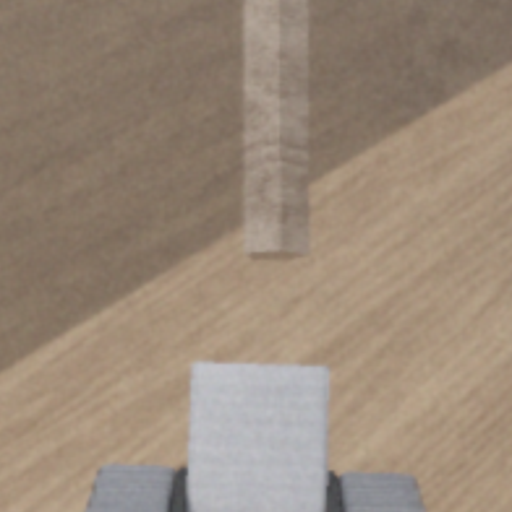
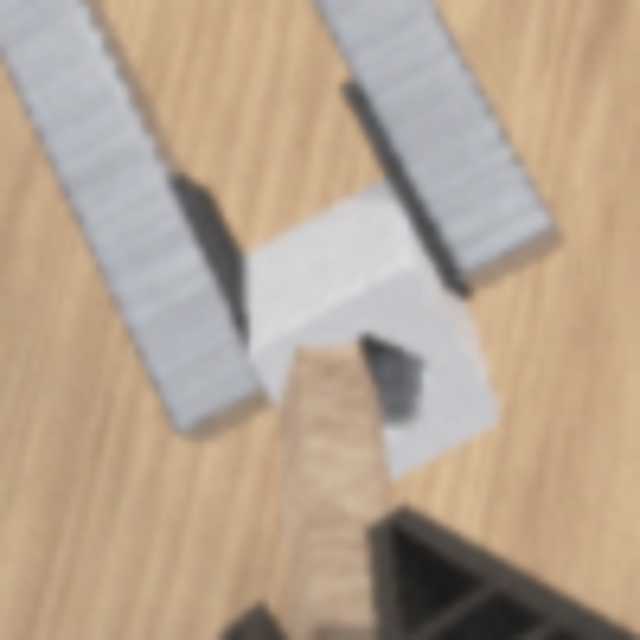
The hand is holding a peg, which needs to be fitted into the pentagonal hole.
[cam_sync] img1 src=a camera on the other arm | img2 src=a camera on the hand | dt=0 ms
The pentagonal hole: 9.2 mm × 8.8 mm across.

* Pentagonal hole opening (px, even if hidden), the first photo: x=259, y=377
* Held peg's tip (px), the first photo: x=275, y=255
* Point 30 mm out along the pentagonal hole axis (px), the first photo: x=266, y=148
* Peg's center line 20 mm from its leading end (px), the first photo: x=274, y=96
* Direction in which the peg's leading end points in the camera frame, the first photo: [0.00, 0.99, -0.15]
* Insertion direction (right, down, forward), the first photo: [-0.03, 0.97, -0.26]
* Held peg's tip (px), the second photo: x=328, y=386
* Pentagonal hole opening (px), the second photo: x=375, y=386
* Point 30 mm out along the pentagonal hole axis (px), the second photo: x=404, y=544
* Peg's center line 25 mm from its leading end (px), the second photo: x=338, y=486
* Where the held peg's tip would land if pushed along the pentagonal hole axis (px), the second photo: x=319, y=324
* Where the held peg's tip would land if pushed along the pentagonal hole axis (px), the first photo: x=272, y=366
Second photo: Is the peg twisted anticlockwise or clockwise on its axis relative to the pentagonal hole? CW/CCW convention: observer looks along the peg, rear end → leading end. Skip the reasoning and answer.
Anticlockwise
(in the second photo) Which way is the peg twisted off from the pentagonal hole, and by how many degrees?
Counterclockwise, 26°
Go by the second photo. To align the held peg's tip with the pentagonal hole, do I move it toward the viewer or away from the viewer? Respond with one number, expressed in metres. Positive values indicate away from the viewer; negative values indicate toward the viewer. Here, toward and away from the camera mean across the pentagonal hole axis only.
0.0061
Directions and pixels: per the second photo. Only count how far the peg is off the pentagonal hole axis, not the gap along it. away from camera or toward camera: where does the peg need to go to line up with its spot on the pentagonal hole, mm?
away from camera, 6.1 mm
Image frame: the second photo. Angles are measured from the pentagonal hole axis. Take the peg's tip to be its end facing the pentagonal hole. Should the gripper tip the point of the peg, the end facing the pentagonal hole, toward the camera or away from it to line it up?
Toward the camera
